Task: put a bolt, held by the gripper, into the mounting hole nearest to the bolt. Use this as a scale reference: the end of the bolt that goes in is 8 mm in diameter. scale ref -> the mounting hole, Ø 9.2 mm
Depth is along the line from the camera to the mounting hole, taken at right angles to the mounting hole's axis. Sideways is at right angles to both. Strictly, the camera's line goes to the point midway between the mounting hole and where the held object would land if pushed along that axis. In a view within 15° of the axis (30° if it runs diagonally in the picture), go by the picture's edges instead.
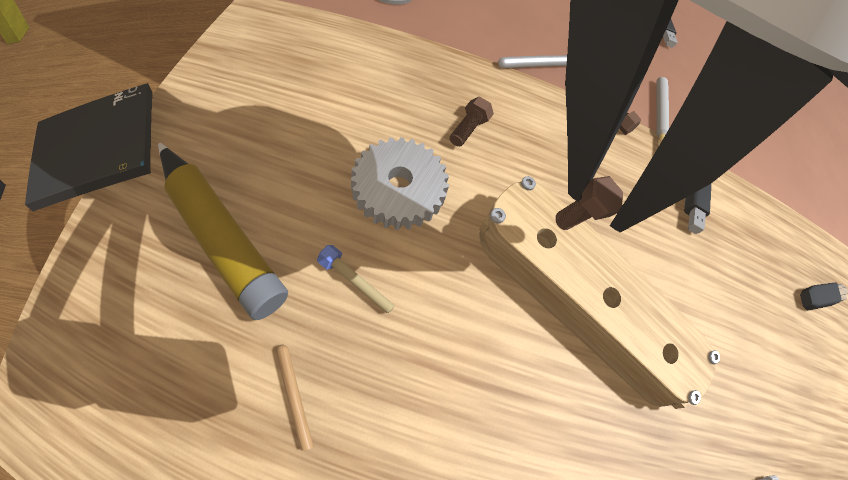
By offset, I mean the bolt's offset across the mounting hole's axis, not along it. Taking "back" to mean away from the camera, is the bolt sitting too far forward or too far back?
too far forward
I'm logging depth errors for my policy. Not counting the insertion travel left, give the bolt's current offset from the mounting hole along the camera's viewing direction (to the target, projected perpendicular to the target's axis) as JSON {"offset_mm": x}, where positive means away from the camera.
{"offset_mm": -2}
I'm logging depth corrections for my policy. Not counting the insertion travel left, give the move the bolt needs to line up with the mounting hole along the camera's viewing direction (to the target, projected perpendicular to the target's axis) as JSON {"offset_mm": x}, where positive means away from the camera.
{"offset_mm": 2}
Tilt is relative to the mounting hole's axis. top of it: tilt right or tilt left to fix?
left
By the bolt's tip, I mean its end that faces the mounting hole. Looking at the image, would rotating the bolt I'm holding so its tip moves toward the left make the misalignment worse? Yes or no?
Yes
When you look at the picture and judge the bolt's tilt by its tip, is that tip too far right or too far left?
The tip is too far left.
